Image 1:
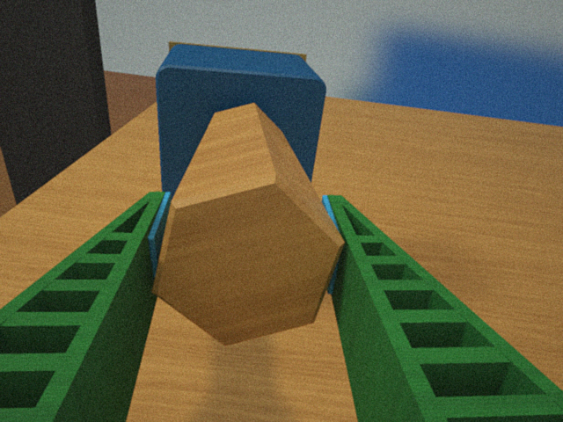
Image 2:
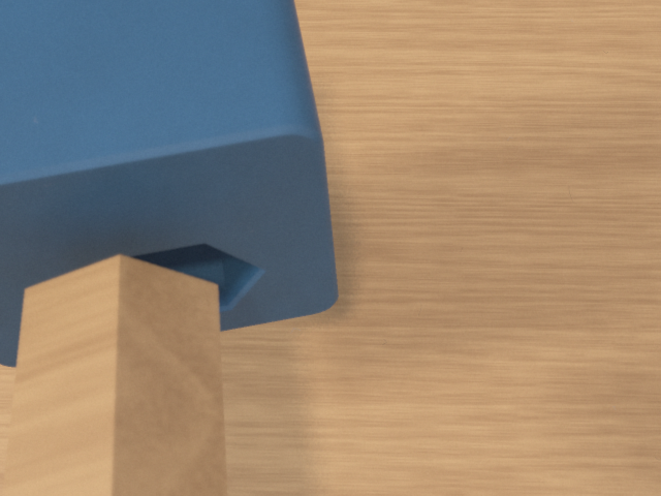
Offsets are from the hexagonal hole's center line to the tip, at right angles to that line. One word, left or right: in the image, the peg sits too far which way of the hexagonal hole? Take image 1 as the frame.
left

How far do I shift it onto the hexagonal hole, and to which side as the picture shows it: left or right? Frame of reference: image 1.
1 mm to the right

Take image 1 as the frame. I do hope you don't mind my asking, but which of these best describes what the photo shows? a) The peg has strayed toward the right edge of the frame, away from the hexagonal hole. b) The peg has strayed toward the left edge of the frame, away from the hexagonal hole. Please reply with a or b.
b

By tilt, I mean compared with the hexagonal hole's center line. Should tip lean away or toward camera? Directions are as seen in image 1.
toward

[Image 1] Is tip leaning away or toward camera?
away

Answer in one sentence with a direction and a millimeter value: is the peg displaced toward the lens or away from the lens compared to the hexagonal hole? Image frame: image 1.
It is displaced 23 mm toward the lens.

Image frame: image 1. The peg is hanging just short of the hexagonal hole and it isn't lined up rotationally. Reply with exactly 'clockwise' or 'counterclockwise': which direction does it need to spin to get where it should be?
clockwise

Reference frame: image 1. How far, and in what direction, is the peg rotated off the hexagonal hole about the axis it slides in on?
18 degrees counterclockwise

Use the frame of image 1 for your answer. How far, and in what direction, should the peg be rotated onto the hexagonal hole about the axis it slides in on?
18 degrees clockwise
